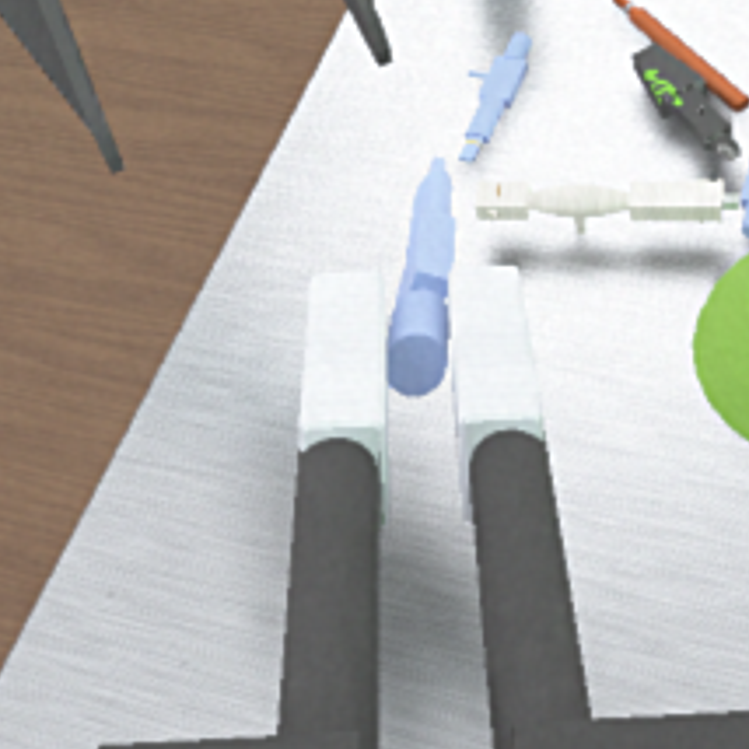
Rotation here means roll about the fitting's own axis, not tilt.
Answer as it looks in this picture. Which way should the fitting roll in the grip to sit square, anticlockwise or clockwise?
Anticlockwise
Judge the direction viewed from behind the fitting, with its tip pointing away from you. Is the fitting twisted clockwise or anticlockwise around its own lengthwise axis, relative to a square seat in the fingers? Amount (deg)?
Clockwise, 18.7°
